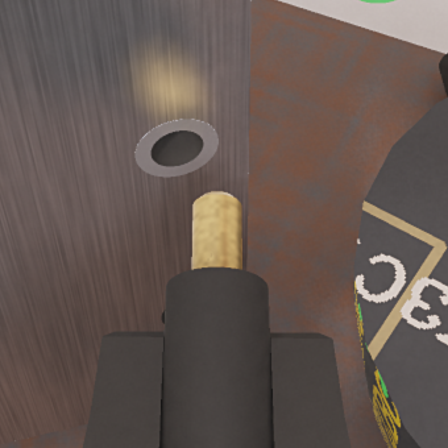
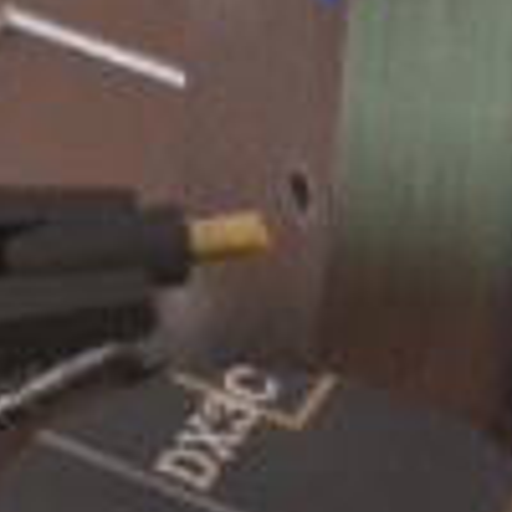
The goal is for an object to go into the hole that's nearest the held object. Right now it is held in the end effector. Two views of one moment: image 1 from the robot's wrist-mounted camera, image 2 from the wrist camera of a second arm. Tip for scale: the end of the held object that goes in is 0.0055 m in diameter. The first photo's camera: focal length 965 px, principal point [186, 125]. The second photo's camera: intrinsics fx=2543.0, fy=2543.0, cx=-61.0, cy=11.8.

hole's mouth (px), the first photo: [177, 148]
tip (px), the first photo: [217, 200]
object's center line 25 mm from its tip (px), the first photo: [216, 420]
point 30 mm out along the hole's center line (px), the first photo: [247, 382]
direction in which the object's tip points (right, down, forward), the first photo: [0.02, -0.83, 0.56]
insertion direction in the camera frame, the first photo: [-0.23, -0.72, 0.65]
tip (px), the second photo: [265, 232]
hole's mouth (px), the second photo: [301, 192]
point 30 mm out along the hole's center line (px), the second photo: [91, 237]
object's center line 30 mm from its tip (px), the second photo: [43, 263]
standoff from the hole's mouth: 6 mm
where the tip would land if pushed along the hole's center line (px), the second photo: [309, 222]
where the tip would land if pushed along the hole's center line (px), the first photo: [204, 158]
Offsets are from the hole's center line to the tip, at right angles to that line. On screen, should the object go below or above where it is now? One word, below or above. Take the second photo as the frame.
above
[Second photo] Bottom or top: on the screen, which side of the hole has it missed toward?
bottom
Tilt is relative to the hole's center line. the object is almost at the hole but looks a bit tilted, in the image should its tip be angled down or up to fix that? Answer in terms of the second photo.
its tip should be angled up.
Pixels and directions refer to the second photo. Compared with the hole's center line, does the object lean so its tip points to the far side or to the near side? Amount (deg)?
near side, 16°
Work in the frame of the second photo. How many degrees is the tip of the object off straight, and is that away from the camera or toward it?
16°, toward the camera
